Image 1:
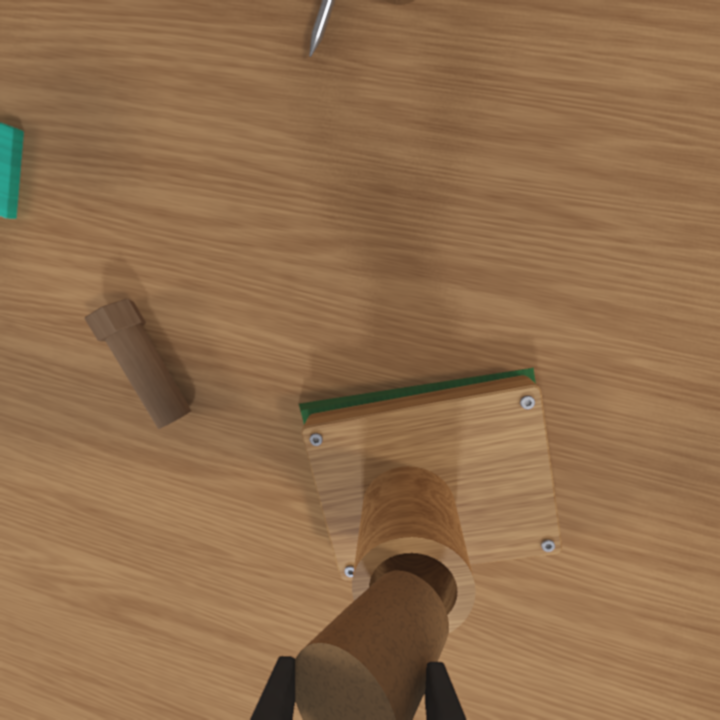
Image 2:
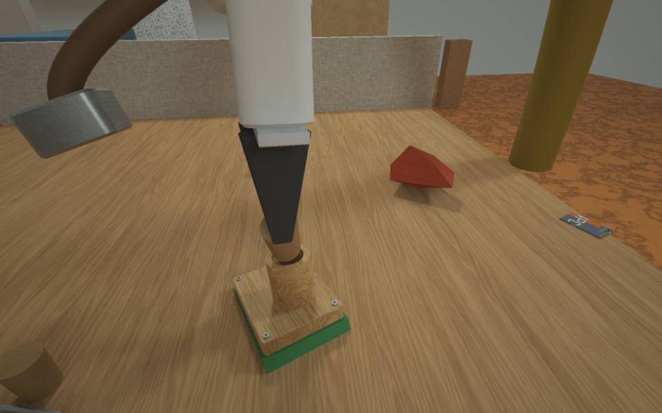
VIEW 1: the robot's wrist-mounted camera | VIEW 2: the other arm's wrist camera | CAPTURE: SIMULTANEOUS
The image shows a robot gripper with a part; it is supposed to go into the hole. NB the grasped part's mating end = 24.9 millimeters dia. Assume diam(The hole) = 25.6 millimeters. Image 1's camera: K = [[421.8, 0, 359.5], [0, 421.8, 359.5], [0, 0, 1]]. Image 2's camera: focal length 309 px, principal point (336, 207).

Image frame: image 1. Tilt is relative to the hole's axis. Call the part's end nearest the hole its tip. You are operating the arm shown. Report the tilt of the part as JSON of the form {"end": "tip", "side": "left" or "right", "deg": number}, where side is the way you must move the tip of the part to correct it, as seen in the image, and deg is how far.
{"end": "tip", "side": "left", "deg": 26}
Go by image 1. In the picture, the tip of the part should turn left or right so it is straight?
left
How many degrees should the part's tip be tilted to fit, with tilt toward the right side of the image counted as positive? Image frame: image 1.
-26°
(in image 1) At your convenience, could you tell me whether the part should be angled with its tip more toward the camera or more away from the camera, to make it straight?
Toward
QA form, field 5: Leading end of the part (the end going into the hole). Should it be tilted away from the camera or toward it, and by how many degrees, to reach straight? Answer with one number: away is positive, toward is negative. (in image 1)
-9°
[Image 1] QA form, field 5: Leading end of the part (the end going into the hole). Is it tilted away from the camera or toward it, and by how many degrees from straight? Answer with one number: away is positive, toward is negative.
9°
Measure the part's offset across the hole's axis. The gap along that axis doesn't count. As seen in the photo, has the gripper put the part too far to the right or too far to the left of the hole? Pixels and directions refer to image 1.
It has put it too far to the left.
